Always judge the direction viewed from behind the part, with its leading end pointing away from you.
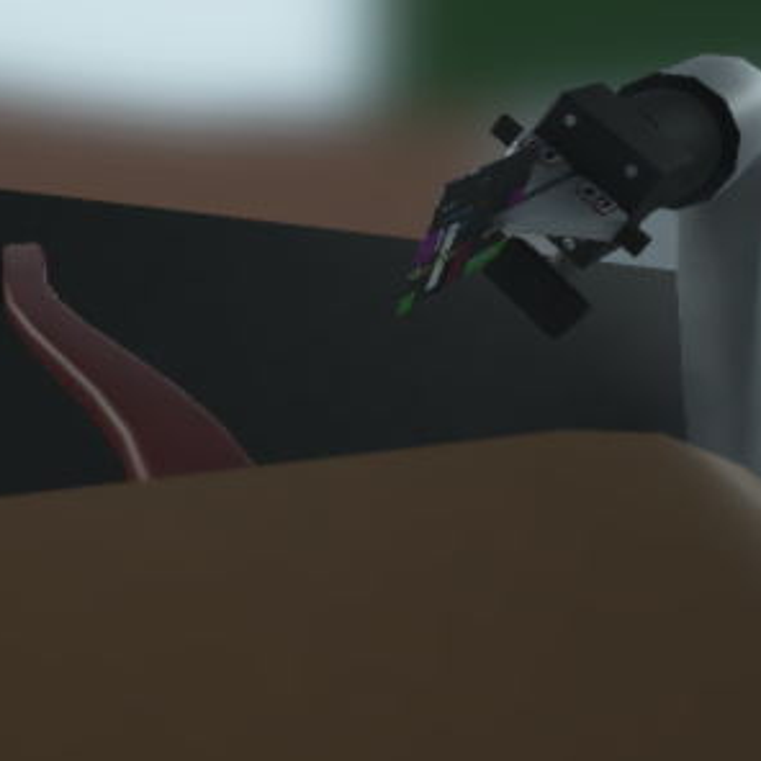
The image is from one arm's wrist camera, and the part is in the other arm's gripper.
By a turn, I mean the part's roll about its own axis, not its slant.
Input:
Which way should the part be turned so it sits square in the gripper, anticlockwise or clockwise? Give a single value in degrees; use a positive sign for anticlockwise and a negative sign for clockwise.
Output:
15
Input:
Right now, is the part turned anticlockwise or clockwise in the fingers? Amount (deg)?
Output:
clockwise, 15 deg
